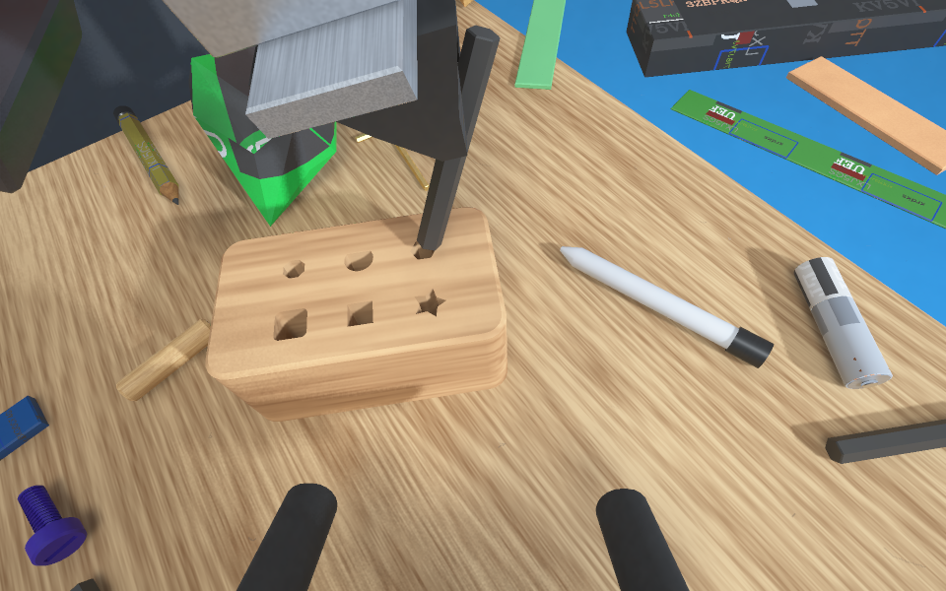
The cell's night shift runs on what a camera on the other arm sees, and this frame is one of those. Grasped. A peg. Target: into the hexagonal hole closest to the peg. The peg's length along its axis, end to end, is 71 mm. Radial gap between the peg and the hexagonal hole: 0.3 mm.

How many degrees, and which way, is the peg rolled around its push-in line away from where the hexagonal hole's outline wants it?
6° clockwise.

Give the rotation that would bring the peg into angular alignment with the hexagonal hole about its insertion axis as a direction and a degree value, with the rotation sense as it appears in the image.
anticlockwise 6 deg

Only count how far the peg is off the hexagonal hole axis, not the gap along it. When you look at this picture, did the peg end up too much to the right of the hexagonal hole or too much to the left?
right

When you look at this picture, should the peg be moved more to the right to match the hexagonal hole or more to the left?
left

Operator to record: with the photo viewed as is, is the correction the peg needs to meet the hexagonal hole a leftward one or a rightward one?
Leftward

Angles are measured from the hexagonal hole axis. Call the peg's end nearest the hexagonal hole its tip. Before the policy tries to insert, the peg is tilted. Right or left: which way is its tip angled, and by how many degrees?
Left, 21 degrees

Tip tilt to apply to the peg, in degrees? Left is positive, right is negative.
-21°

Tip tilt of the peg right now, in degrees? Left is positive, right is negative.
+21°

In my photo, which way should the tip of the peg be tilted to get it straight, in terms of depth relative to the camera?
Away from the camera

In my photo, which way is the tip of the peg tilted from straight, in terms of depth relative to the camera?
Toward the camera

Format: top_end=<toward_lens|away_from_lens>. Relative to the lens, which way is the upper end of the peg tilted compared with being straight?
top_end=away_from_lens
